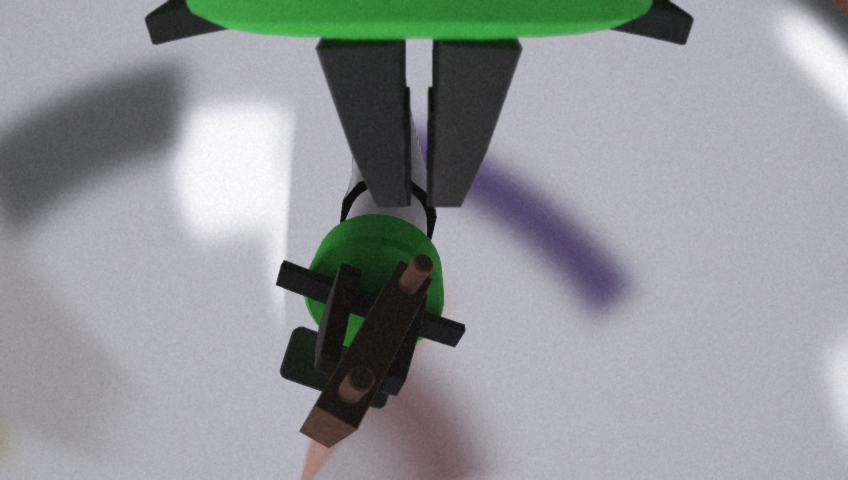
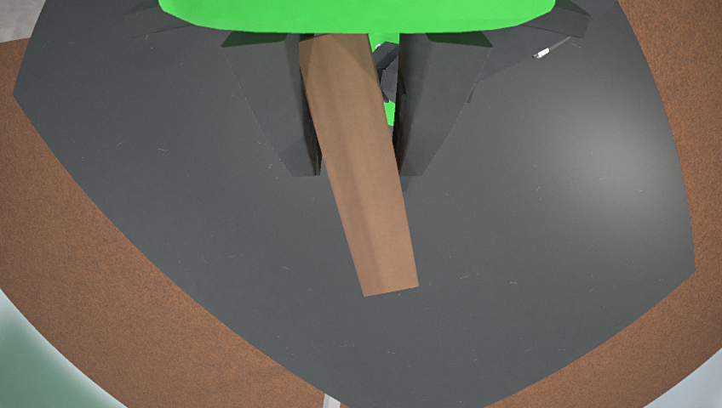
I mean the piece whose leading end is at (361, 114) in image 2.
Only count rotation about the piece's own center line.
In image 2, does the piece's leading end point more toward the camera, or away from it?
away
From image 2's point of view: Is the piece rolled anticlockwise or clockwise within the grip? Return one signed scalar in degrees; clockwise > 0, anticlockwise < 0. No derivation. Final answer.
-13
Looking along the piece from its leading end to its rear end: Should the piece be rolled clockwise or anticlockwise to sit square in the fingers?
anticlockwise
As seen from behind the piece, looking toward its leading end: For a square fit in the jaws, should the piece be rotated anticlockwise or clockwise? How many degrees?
clockwise, 13°
